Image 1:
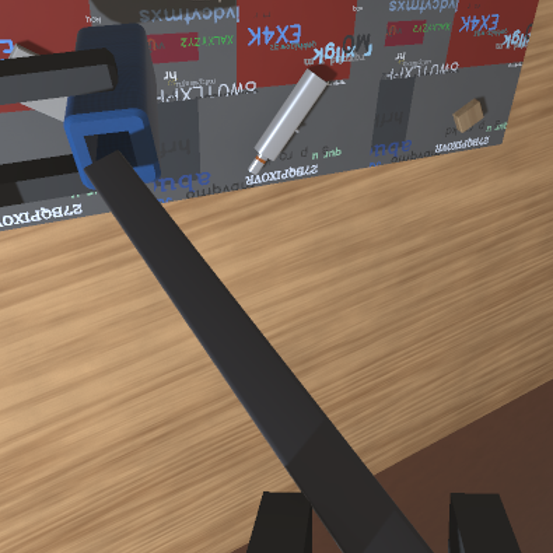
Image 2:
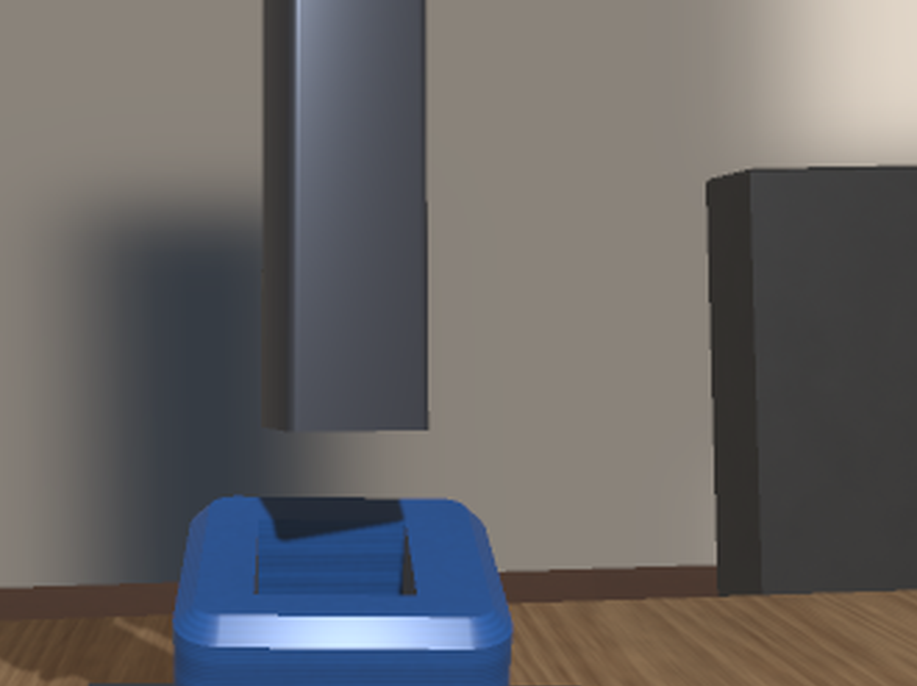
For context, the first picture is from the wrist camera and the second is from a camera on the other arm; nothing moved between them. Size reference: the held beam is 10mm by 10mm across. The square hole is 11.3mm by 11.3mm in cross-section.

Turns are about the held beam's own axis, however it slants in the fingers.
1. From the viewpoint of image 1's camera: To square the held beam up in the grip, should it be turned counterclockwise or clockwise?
clockwise
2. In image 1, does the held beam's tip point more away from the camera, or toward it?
away
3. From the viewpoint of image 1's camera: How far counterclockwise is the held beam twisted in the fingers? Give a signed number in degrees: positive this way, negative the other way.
13
